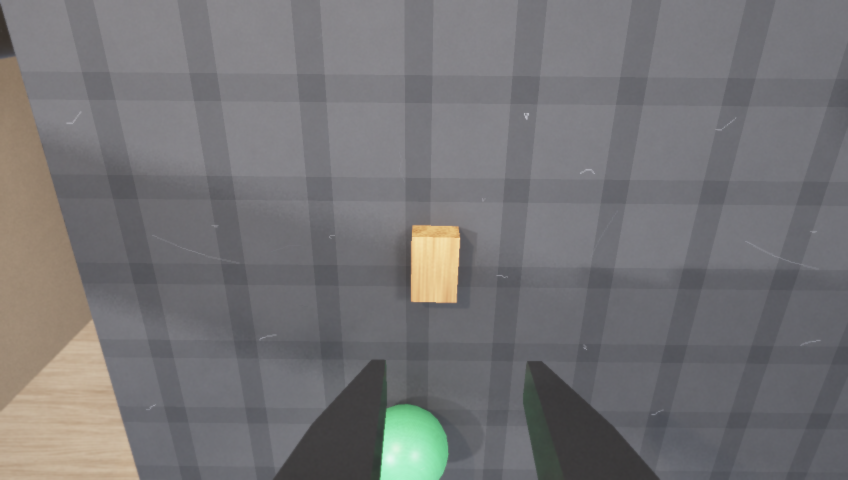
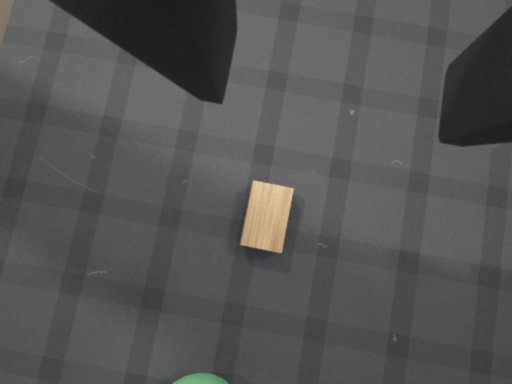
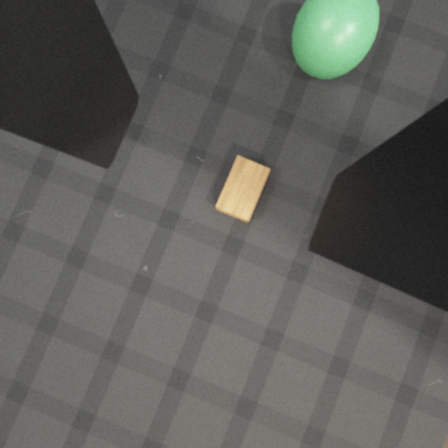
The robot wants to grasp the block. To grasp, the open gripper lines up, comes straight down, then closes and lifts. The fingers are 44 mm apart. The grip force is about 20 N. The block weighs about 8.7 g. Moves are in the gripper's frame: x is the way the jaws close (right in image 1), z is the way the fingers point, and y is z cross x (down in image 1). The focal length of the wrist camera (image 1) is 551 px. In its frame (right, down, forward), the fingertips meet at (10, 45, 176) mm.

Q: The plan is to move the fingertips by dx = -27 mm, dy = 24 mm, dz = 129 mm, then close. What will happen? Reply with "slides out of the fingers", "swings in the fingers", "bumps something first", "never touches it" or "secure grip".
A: bumps something first

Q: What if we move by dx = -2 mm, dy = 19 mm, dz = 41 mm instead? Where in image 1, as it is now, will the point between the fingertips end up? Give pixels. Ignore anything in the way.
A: (444, 351)
